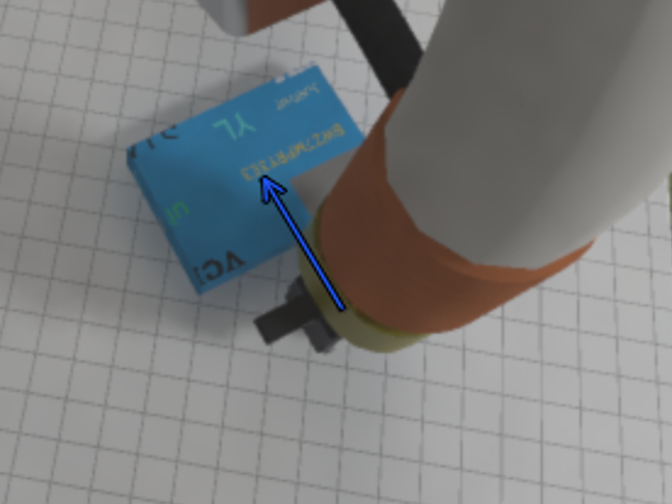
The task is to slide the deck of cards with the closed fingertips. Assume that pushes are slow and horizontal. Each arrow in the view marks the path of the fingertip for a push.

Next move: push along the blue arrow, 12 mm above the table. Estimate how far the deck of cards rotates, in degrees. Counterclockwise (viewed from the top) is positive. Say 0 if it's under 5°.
0
